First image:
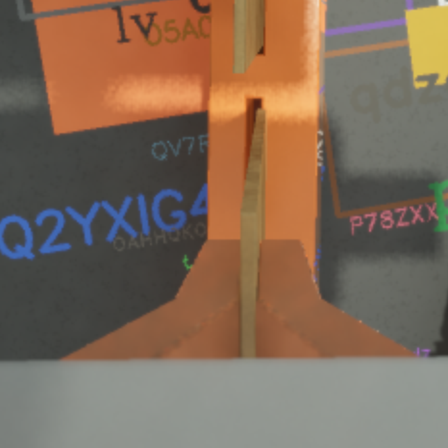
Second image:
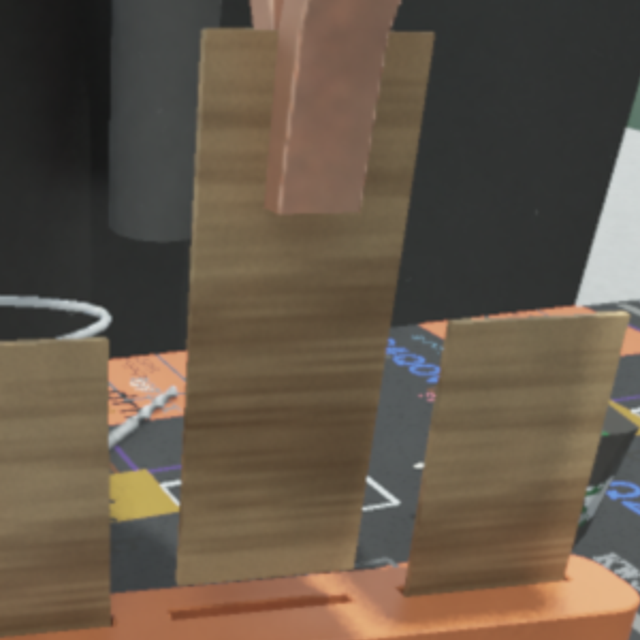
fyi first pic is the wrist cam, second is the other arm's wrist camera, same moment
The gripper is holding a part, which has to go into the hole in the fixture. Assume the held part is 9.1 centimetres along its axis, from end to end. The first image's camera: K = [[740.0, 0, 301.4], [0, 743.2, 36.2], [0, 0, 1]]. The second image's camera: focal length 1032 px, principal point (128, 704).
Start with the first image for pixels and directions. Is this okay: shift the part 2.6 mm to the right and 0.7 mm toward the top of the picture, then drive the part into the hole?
Not yet. That move goes the wrong way. Move the part 2.6 mm to the left and 0.7 mm toward the top of the picture. Then slide it straight in.
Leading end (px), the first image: (261, 179)
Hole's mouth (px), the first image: (253, 169)
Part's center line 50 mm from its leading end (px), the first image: (256, 244)
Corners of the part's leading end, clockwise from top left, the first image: (257, 109), (266, 109), (265, 248), (256, 248)
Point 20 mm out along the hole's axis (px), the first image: (248, 189)
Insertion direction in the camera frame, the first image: [0.00, -0.06, 1.00]
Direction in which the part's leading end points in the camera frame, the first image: [-0.03, -0.06, 1.00]
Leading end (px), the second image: (265, 575)
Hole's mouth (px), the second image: (261, 605)
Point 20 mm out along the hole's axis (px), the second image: (269, 513)
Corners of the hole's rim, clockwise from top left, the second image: (168, 609), (345, 592), (353, 601), (173, 619)
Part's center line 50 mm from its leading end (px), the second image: (291, 315)
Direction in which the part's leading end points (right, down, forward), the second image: [-0.02, 0.83, 0.56]
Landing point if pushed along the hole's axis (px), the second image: (262, 611)
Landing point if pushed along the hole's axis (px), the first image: (263, 171)
